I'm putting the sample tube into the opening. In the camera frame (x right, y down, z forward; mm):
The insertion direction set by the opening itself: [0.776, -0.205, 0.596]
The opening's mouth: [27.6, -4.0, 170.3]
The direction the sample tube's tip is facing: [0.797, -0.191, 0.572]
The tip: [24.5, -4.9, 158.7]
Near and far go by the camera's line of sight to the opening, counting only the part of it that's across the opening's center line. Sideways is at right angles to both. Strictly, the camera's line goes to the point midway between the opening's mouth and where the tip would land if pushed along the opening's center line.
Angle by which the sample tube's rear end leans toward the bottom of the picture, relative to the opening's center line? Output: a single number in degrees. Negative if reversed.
-1
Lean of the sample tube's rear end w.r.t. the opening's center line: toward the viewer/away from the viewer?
away
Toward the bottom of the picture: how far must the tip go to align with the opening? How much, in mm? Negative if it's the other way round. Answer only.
+2
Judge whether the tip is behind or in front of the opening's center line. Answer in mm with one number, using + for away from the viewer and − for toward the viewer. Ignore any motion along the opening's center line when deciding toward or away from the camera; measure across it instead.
-8
